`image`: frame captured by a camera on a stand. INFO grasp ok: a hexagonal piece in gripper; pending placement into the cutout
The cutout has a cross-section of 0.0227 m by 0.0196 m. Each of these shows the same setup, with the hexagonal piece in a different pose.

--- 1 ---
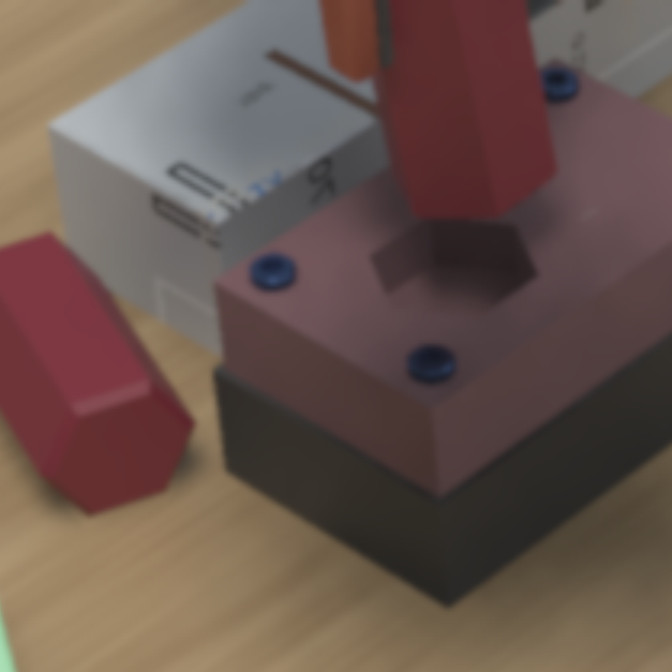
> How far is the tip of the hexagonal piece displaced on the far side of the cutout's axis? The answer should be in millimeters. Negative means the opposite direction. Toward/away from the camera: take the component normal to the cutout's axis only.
5.7
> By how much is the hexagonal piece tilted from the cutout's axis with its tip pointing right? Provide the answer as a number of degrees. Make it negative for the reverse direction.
7
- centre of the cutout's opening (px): (453,265)

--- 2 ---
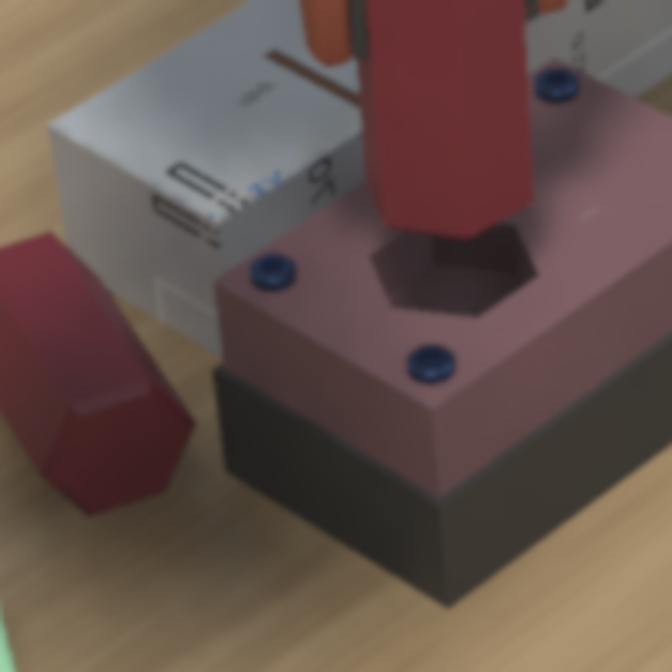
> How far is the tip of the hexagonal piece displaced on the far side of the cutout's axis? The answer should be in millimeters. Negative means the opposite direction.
-0.1
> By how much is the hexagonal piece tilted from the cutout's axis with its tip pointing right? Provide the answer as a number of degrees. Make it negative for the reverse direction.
-1
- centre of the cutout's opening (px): (453,265)

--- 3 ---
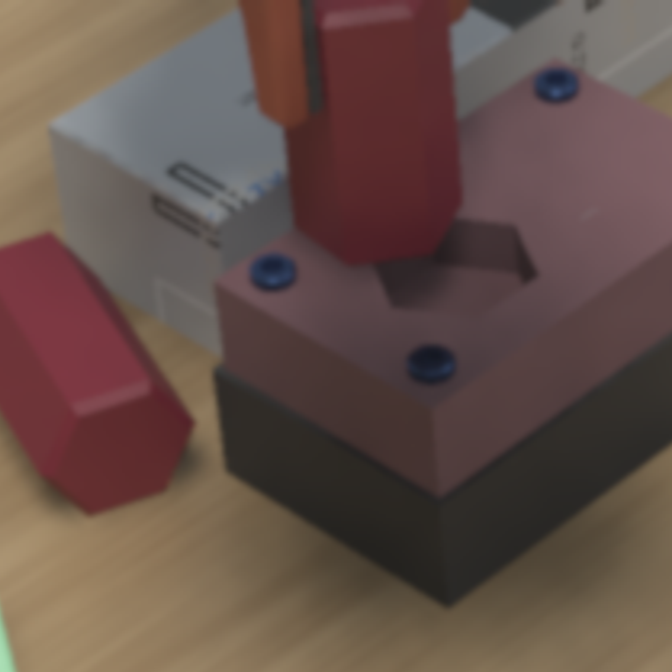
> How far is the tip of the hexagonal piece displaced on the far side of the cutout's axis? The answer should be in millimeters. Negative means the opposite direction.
8.7
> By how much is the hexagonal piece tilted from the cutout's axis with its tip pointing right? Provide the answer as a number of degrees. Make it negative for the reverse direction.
0
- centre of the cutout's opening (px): (453,265)
